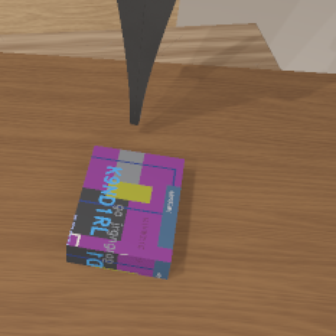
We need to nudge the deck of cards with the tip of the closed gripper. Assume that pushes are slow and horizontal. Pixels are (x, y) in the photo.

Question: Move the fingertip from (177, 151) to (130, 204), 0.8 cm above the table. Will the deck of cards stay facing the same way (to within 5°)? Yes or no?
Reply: Yes
